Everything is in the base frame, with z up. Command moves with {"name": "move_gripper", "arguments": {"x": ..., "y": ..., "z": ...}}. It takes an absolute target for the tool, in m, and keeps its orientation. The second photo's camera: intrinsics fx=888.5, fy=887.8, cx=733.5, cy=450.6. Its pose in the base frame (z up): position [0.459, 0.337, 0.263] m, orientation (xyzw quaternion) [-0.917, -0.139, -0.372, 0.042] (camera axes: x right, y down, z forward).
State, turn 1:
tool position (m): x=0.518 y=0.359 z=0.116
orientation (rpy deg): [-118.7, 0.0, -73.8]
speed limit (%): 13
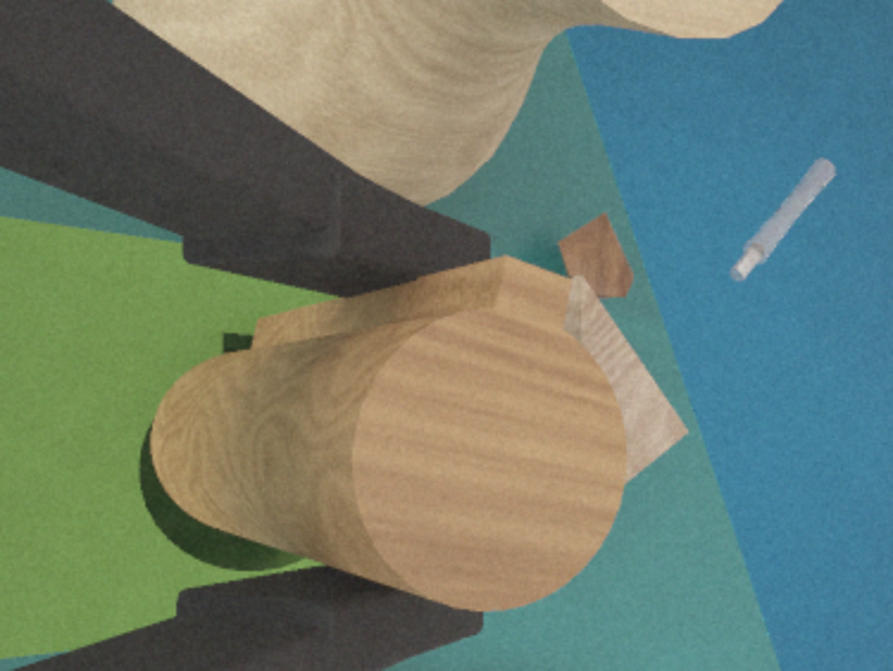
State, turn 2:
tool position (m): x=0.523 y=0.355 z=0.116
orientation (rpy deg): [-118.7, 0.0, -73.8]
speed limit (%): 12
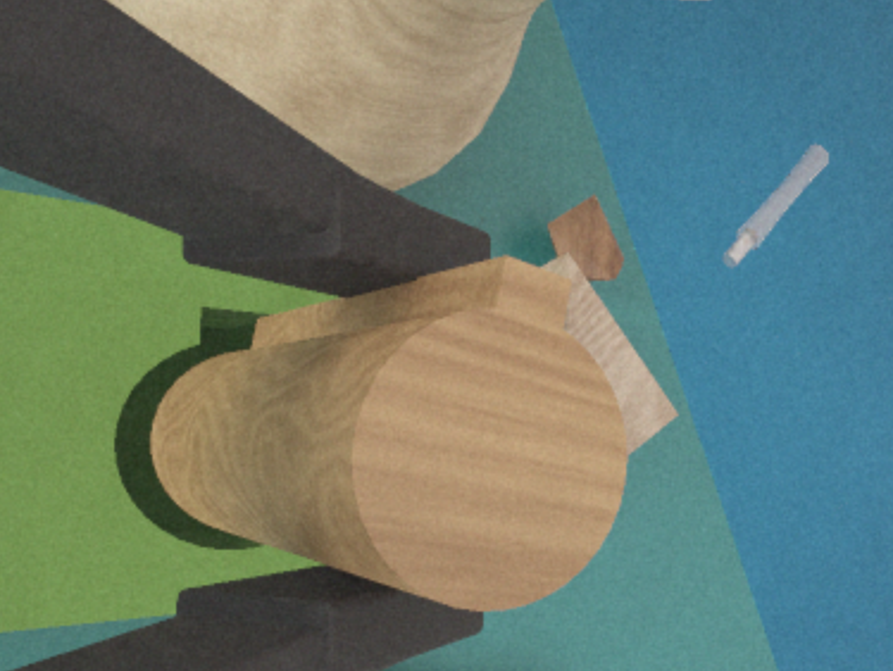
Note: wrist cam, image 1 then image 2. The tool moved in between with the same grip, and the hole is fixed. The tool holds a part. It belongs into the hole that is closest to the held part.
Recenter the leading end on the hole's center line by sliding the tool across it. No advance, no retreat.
{"name": "move_gripper", "arguments": {"x": 0.520, "y": 0.353, "z": 0.116}}
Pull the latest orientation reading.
[-118.7, 0.0, -73.8]
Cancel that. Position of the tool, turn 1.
x=0.518 y=0.359 z=0.116
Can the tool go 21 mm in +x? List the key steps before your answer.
Now at x=0.523 y=0.355 z=0.116
Move by x=0.021 y=0.000 z=0.000
x: 0.523 + 0.021 = 0.544
y: 0.355 + 0.000 = 0.355
z: 0.116 + 0.000 = 0.116
=> {"name": "move_gripper", "arguments": {"x": 0.544, "y": 0.355, "z": 0.116}}
